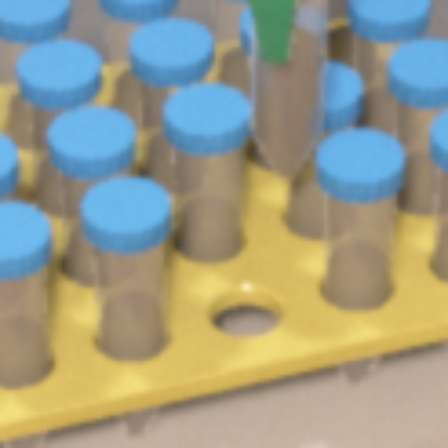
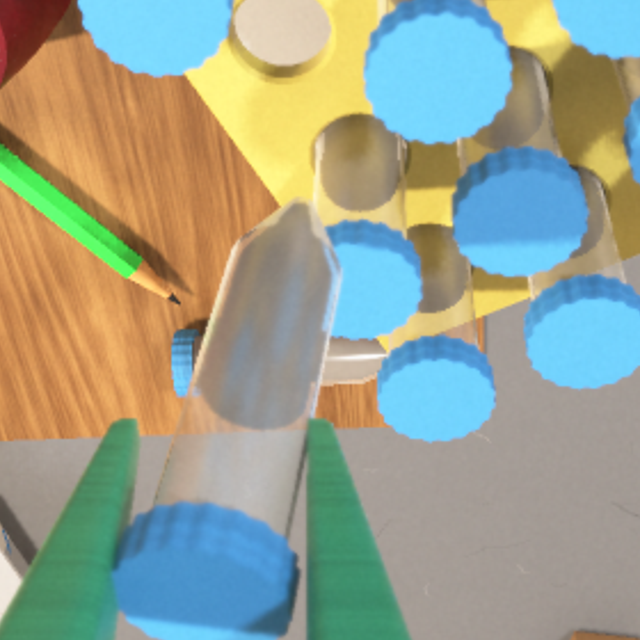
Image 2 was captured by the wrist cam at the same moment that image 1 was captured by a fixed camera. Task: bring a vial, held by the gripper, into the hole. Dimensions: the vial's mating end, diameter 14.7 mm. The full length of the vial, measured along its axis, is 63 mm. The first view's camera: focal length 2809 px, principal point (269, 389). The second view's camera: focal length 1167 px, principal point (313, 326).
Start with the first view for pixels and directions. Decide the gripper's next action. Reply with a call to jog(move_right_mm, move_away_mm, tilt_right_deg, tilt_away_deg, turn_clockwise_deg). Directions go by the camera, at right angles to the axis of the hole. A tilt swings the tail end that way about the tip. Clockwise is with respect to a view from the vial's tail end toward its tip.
jog(-8.3, -3.0, -1, 7, 0)
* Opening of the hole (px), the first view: (245, 310)
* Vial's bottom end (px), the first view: (285, 173)
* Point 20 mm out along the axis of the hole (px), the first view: (245, 238)
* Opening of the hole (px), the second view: (281, 35)
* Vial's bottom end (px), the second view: (301, 207)
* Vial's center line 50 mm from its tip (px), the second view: (227, 496)
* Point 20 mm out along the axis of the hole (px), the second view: (273, 103)
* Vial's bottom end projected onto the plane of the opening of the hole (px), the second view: (311, 79)
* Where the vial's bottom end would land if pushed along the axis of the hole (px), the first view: (284, 301)
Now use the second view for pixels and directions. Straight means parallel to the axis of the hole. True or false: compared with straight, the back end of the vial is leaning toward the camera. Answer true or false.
false
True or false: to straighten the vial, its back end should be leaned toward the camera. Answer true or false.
true
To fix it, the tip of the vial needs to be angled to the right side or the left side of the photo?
It needs to be angled to the left side.
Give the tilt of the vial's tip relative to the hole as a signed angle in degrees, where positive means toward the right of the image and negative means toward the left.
+6°
